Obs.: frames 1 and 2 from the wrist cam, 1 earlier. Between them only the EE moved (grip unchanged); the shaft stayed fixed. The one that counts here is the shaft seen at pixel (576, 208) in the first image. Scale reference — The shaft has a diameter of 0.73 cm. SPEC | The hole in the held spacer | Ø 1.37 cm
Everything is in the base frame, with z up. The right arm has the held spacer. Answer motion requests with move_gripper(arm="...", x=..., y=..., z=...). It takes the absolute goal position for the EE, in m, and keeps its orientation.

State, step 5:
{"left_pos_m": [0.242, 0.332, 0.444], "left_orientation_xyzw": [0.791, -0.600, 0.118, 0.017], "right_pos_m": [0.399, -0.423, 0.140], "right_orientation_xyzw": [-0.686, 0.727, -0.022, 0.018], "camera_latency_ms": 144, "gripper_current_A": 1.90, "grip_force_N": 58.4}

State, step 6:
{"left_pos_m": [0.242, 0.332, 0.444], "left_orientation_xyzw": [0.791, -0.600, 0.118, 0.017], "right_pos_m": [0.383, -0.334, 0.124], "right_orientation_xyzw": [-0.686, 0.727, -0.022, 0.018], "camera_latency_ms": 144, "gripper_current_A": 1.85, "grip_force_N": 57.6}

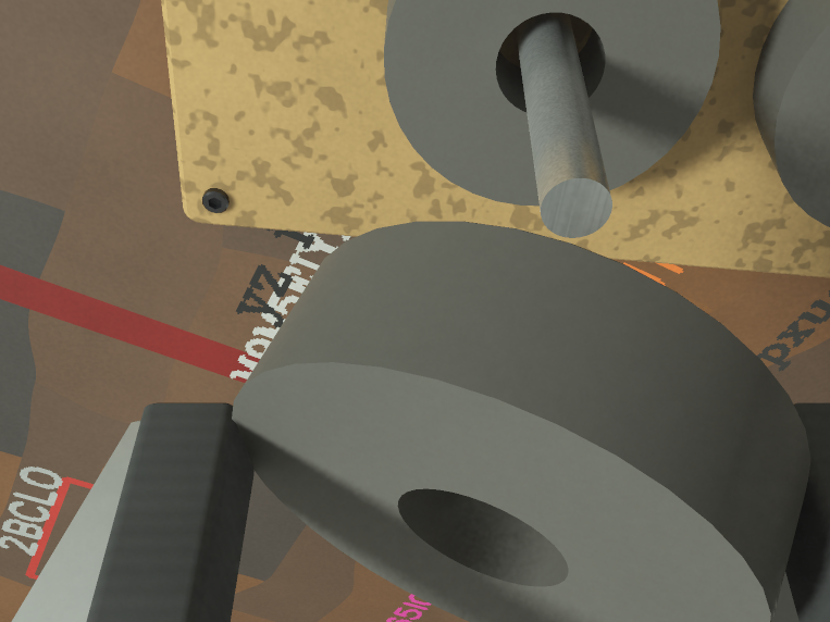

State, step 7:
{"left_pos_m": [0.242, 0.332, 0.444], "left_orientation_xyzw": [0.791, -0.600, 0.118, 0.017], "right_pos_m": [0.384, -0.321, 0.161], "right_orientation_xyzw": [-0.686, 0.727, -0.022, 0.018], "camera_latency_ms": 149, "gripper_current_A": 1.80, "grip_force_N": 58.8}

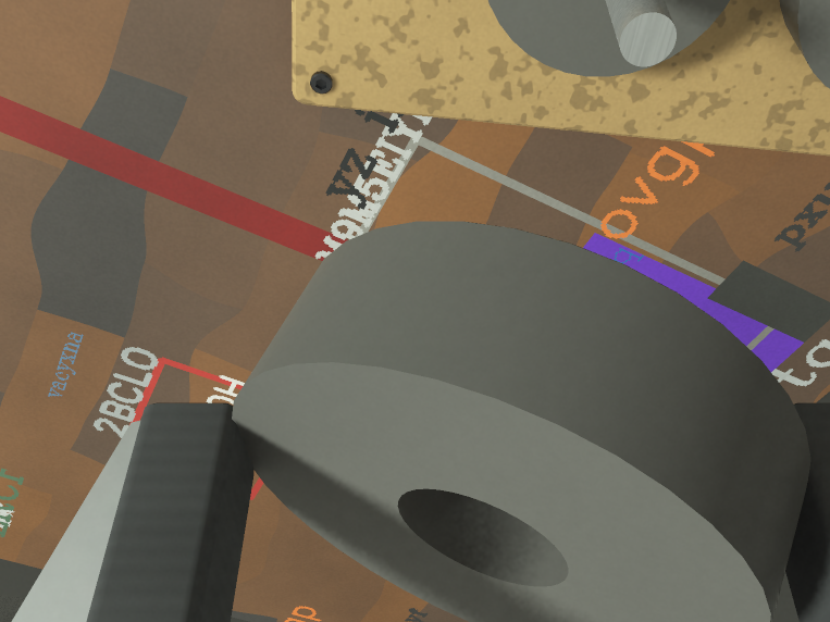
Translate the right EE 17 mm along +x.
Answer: move_gripper(arm="right", x=0.401, y=-0.321, z=0.161)
